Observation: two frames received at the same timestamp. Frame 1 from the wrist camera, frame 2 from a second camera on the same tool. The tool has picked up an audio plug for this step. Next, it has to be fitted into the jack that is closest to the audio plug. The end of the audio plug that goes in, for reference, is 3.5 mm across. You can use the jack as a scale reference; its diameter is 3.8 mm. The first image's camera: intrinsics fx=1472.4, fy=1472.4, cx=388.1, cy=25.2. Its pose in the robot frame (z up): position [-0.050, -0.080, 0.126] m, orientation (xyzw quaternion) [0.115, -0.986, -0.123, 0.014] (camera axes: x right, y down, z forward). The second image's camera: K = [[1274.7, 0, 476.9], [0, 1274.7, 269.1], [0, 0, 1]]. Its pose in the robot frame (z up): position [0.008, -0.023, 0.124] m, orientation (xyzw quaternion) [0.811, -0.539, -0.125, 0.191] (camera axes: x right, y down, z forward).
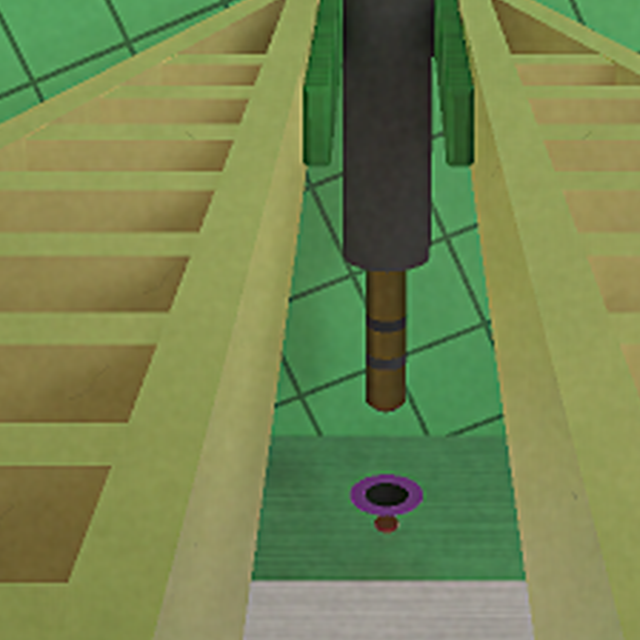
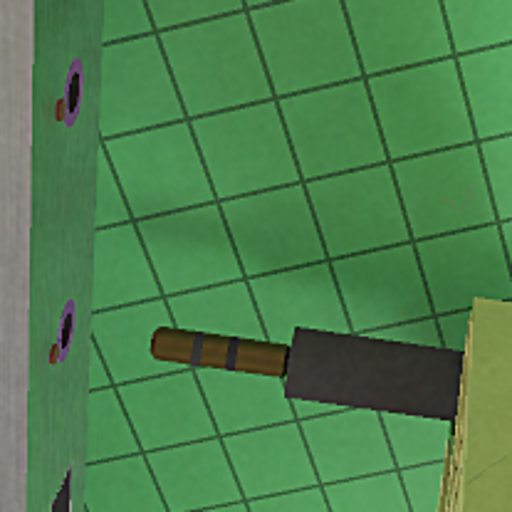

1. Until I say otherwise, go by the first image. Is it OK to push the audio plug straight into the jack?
Yes. It's lined up and straight, so guide it straight in.
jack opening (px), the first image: [386, 494]
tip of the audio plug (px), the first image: [385, 405]
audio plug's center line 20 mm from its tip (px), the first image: [387, 187]
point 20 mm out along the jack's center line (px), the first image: [387, 284]
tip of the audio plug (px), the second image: [152, 342]
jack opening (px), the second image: [66, 330]
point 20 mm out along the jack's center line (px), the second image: [263, 358]
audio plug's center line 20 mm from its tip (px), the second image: [348, 370]
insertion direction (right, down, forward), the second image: [-0.99, -0.15, -0.08]
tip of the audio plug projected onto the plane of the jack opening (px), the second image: [66, 329]
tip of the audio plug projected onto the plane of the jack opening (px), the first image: [385, 495]
